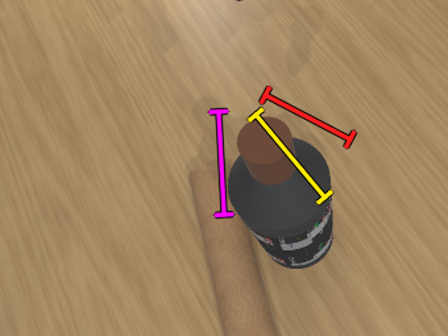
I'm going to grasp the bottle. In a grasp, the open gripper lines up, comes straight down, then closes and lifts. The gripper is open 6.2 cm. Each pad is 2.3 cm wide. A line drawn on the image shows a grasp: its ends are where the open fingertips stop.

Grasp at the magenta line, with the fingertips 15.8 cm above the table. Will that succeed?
No.
